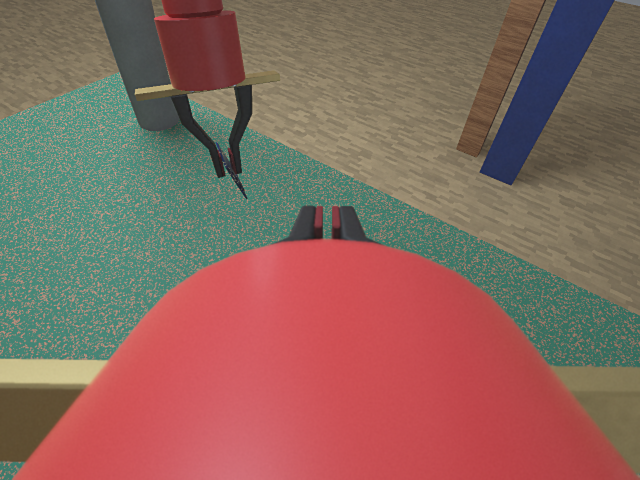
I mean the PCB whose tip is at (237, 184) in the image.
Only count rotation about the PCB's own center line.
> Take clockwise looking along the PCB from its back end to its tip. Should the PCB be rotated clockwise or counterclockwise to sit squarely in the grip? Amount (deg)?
20° counterclockwise

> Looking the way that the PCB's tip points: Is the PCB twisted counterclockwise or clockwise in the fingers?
clockwise
